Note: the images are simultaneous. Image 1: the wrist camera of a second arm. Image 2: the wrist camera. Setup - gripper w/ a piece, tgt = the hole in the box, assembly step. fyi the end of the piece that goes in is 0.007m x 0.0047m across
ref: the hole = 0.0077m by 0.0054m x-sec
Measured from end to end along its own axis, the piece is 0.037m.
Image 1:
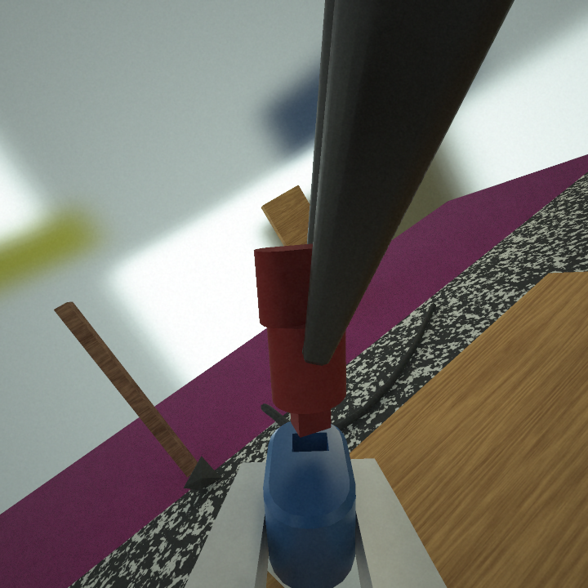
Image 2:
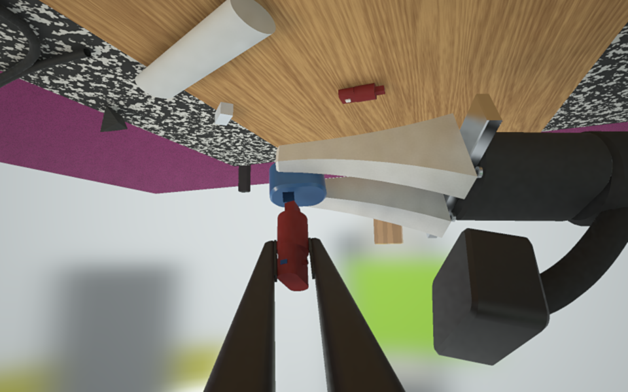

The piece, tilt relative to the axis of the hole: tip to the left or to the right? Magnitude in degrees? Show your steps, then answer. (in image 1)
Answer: Tip at [310, 426]
30 mm back along its center line: [304, 283]
If it were straight, that would be at [306, 285]
The difference has a component of 1.0 px to the left
At about 5.51 px/mm, that's 1.0 / 5.51 = 0.2 mm
Its rear end leans asin(0.2 / 30) = 0° that way
Answer: 0 degrees
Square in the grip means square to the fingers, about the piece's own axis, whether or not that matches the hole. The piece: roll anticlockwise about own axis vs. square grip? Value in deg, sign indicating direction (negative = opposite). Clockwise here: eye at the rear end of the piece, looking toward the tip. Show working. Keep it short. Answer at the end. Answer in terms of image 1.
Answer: Across its tip, its midline runs from [295, 430] to [326, 421]
Square in the fingers, that would run from [293, 426] to [327, 425]
So it's rolled about 22° anticlockwise
Answer: 22
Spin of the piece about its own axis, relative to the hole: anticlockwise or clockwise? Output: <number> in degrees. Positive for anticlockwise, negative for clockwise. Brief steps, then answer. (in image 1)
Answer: Across its tip, its midline runs from [295, 430] to [326, 421]
Matched to the hole, that would run from [293, 426] to [327, 425]
So it's rolled about 22° anticlockwise
Answer: 22
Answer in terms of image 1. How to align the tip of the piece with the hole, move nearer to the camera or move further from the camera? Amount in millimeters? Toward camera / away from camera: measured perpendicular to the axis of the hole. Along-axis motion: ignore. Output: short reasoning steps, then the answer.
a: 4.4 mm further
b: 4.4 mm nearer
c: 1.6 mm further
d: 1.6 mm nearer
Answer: Image 1: tip at [310, 426], hole at [310, 441]
Image 2: tip at [292, 205], hole at [288, 197]
Let g be the gap along the axis, d the offset away from image 1's camera, and s the offset to the right in image 1
s ≈ 0.3 mm
In image 1 it looks 2.9 mm out along the axis: 0.75 g + 0.67 d = 2.9
In image 2 it looks 1.6 mm across the axis (right is positive): -1.0 d + 0.01 s = 1.6
Solving: g = 5.3 mm, d = -1.6 mm
Answer: c
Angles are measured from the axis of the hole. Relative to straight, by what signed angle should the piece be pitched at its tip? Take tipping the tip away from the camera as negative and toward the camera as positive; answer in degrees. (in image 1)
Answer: -2°
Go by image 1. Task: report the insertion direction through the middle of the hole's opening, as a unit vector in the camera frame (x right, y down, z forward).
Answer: [0.04, 0.96, 0.28]
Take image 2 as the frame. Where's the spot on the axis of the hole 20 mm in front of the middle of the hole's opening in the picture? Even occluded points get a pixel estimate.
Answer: [290, 234]
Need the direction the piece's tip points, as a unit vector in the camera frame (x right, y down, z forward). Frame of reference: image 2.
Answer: [-0.04, -0.79, 0.61]
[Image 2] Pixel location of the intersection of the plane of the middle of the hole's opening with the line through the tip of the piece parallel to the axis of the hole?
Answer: [291, 196]
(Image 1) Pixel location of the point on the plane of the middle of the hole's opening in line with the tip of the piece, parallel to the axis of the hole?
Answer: [311, 447]
